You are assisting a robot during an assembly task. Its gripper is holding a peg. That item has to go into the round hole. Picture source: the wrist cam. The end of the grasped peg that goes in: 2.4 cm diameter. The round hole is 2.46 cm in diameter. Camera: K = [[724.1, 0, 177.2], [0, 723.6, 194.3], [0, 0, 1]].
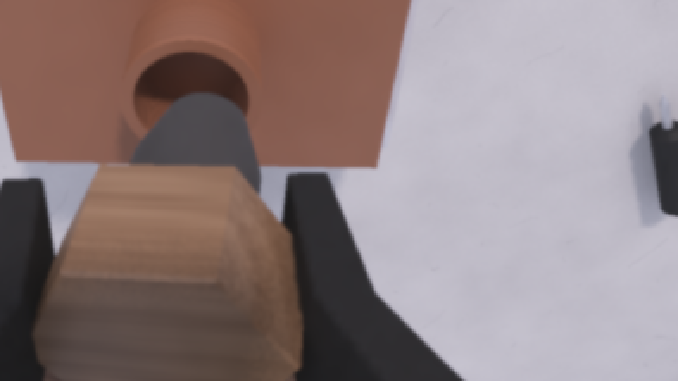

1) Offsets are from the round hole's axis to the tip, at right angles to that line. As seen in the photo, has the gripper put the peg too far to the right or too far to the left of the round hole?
It has put it too far to the right.

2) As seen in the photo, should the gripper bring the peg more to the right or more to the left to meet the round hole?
It should bring it more to the left.

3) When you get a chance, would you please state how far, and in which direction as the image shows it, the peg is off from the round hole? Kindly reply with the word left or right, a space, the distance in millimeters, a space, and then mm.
right 3.4 mm

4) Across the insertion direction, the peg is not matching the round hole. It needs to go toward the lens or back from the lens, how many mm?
Back from the lens, 2.4 mm.

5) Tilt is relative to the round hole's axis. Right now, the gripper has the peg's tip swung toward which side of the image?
Right

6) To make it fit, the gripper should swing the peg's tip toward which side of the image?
Left
